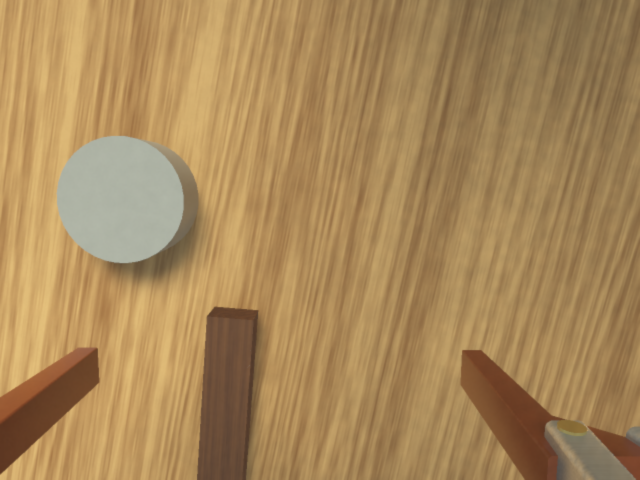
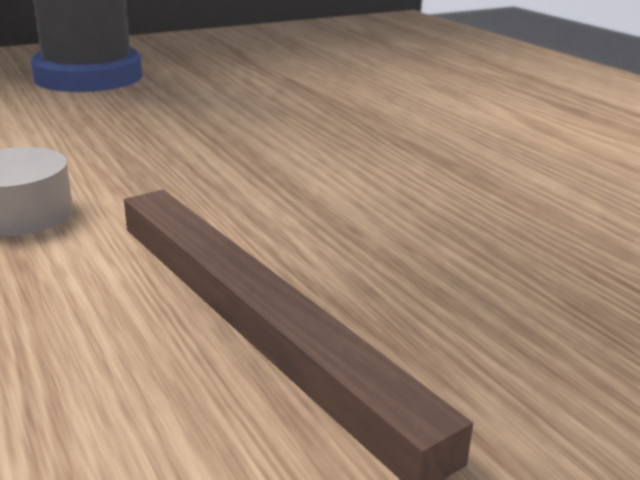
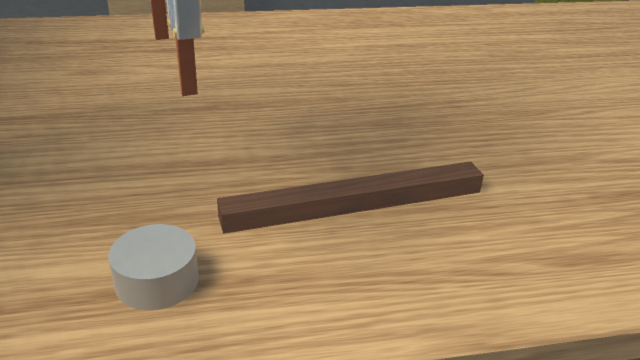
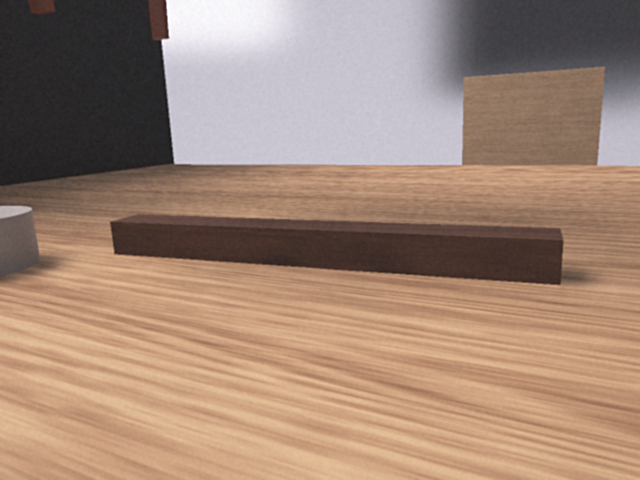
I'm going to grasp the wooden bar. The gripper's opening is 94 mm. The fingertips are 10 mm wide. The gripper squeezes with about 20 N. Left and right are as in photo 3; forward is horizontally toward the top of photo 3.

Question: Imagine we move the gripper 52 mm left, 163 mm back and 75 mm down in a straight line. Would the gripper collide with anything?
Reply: No
